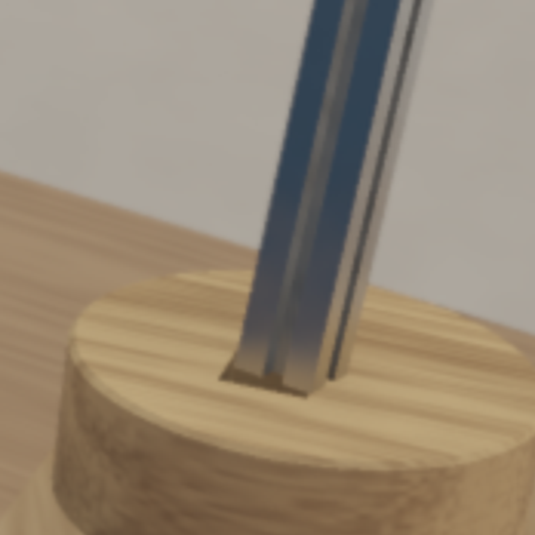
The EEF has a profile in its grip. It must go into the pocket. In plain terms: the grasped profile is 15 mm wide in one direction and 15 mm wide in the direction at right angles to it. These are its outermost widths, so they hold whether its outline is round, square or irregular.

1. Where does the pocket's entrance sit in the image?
(271, 373)

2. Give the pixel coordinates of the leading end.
(290, 371)

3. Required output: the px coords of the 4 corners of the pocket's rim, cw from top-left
(237, 348), (324, 366), (306, 399), (217, 380)

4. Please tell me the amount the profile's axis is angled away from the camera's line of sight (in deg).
71

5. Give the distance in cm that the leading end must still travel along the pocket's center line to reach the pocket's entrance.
0.10 cm

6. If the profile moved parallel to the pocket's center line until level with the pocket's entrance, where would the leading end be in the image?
(289, 376)

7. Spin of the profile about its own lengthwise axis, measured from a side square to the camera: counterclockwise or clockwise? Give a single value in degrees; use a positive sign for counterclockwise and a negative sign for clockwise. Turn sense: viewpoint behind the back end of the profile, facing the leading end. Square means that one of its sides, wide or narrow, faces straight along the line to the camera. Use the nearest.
-21

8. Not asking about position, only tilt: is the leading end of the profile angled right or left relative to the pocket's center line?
left

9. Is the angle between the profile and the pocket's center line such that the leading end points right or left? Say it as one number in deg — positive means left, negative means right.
4

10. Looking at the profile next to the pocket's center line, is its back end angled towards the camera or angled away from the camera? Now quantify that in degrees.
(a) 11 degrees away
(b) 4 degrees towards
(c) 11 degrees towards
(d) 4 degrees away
d

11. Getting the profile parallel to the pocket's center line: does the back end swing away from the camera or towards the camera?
towards

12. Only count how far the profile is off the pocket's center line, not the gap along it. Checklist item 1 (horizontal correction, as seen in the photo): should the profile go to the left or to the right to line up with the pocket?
Left

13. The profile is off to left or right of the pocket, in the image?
Right

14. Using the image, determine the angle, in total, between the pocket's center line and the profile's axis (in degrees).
5
